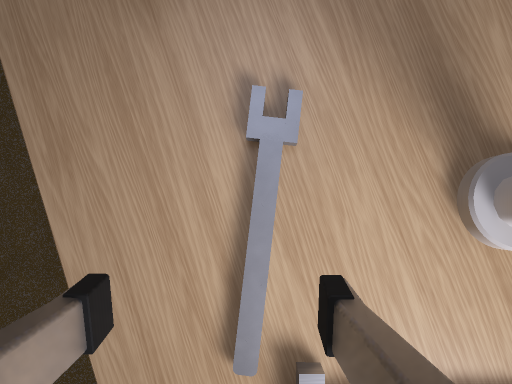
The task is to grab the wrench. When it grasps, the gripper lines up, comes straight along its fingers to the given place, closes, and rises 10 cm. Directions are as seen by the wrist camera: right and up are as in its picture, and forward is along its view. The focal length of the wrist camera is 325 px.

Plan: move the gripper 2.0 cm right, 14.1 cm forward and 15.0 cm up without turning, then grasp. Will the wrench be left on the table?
Yes.

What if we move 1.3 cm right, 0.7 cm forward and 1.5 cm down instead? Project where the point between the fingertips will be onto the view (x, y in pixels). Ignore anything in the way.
[246, 330]

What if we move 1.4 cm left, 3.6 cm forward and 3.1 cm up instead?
[197, 221]

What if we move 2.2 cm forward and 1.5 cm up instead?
[220, 256]

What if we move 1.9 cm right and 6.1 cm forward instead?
[258, 267]
